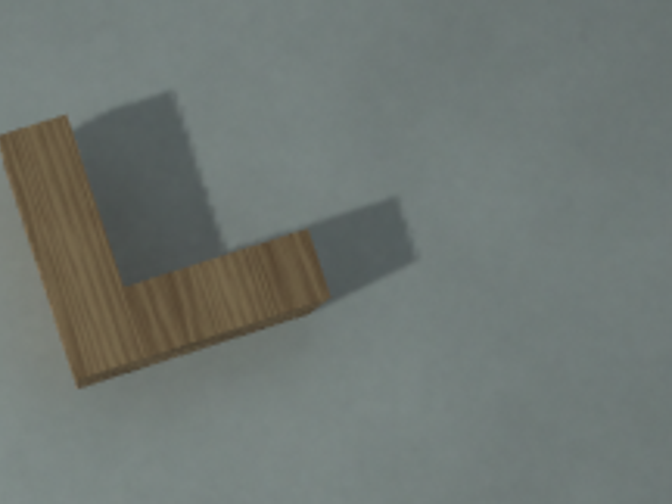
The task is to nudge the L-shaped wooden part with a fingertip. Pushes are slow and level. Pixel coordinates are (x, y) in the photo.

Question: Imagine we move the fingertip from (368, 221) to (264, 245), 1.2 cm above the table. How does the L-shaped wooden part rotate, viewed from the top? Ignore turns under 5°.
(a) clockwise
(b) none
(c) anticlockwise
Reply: b
